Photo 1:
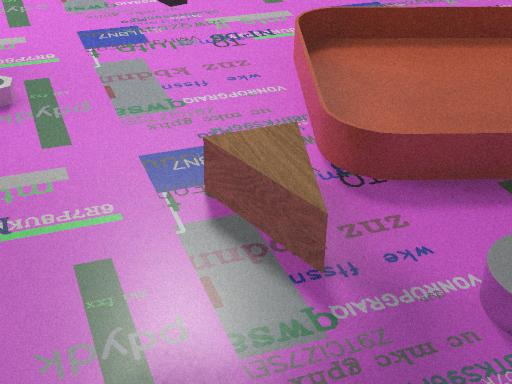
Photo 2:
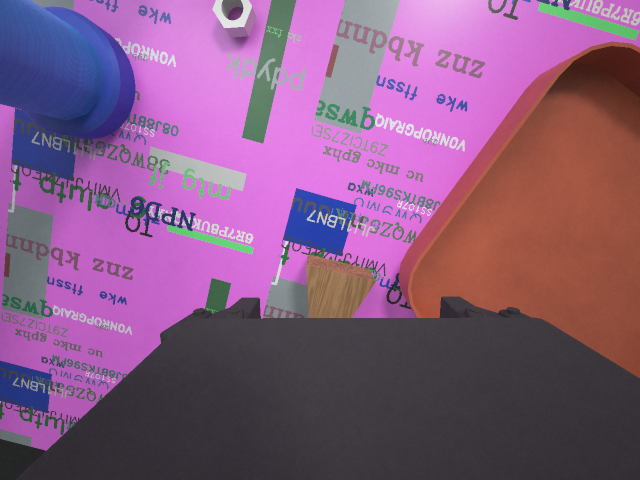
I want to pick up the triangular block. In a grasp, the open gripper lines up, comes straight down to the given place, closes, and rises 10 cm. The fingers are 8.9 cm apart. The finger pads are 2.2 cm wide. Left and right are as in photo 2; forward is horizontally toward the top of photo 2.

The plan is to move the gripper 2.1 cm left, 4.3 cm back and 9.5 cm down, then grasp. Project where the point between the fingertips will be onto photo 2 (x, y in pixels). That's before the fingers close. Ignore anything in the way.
(315, 313)

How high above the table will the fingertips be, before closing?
2.0 cm

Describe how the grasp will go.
It's held firmly, and lifts cleanly.

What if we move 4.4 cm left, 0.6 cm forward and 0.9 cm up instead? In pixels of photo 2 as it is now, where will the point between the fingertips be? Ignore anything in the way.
(256, 313)

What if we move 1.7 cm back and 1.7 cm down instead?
(346, 332)
